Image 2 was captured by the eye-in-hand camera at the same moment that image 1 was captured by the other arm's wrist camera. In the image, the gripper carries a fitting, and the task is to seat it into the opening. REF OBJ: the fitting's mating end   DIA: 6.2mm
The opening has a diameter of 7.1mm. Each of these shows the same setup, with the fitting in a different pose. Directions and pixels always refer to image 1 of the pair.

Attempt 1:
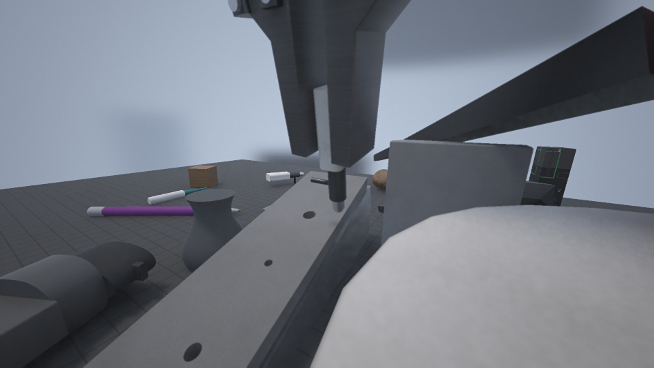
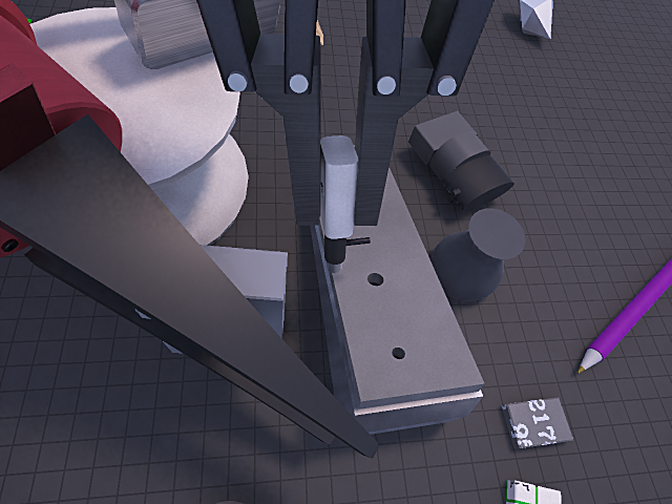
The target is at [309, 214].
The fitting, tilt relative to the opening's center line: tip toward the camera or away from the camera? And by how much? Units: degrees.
Away, 3 deg

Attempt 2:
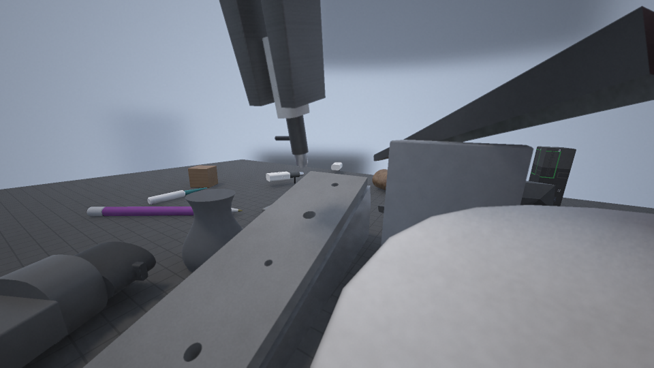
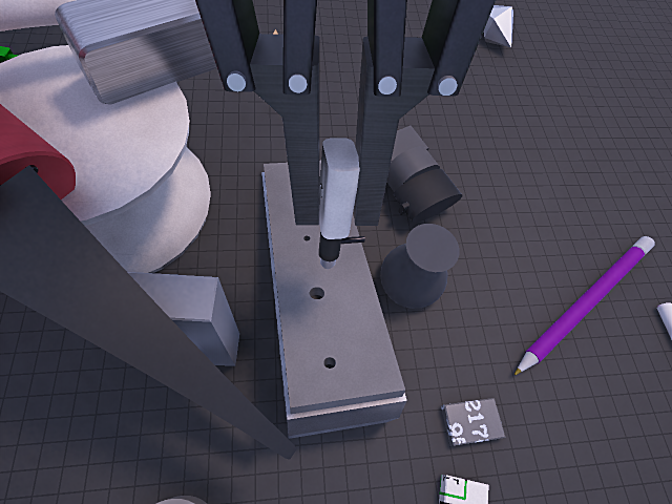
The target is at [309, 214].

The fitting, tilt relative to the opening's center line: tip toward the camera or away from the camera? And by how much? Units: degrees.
Toward, 3 deg

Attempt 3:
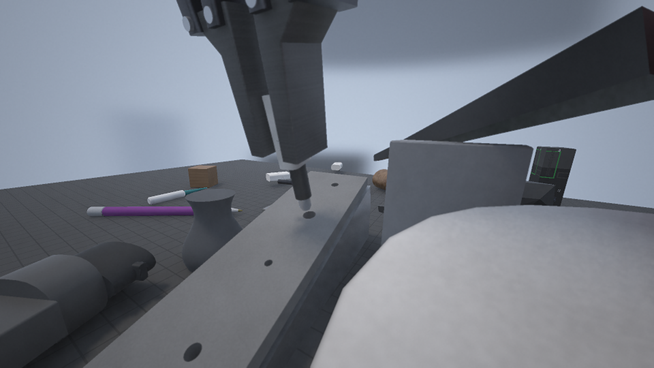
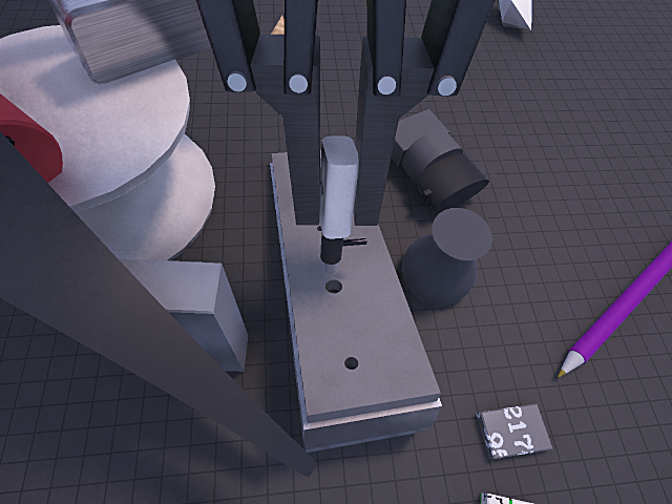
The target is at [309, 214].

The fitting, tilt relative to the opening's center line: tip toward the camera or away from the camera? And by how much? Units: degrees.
Toward, 2 deg

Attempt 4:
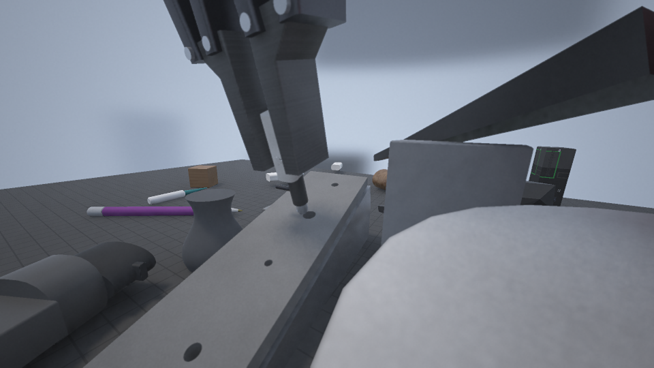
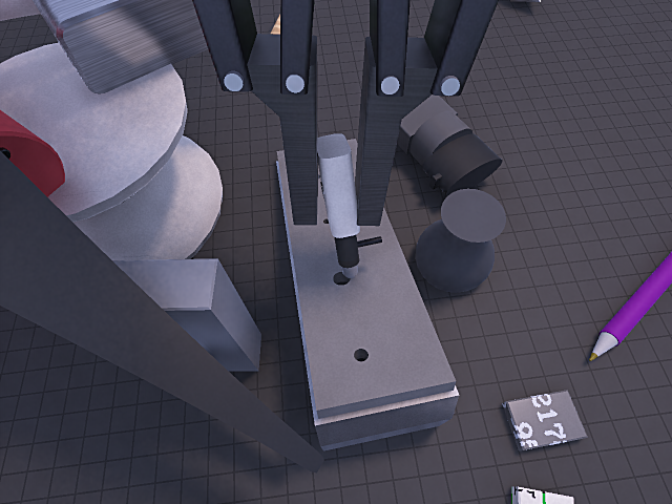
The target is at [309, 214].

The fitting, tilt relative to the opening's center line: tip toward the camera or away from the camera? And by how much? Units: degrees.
Away, 6 deg
